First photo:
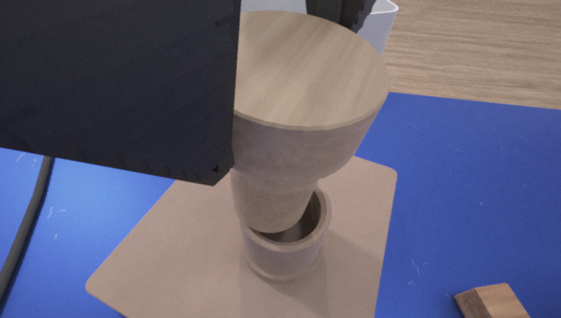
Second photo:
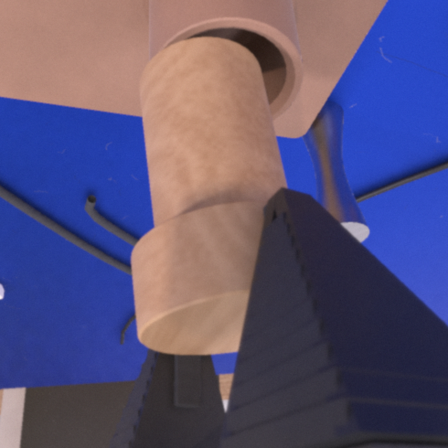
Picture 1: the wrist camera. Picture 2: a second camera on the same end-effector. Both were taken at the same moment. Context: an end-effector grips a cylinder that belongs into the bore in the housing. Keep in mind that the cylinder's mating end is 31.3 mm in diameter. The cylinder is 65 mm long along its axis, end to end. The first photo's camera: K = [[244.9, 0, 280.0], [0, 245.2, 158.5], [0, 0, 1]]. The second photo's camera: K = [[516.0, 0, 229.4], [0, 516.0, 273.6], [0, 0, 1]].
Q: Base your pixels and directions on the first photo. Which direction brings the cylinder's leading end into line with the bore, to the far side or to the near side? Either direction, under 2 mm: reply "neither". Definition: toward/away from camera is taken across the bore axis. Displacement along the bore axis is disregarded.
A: near side
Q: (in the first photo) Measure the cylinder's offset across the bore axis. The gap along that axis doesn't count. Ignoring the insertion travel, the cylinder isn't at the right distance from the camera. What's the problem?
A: It's too far from the camera.
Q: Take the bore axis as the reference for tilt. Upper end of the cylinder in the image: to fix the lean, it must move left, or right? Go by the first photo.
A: left
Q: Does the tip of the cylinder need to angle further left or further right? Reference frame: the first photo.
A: Further right
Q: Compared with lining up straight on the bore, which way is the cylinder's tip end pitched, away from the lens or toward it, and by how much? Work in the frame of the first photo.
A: Away from the lens, 3°
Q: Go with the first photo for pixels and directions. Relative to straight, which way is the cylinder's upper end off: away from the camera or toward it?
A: Its upper end is off toward the camera.
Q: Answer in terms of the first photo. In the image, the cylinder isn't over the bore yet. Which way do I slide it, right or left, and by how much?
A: Right, 6.5 mm
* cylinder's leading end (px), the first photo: (269, 196)
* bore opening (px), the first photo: (284, 204)
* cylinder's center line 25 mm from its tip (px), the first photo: (275, 162)
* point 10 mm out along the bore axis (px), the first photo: (285, 191)
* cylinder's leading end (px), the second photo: (201, 86)
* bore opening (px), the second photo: (226, 85)
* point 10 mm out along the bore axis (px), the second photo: (229, 115)
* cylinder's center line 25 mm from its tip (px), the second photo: (215, 168)
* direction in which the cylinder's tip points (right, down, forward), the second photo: [-0.15, -0.92, 0.37]
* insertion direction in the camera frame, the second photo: [-0.07, -0.91, 0.42]
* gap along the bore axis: 1.7 mm
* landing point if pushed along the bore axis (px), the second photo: (200, 81)
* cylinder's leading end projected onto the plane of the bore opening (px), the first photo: (269, 198)
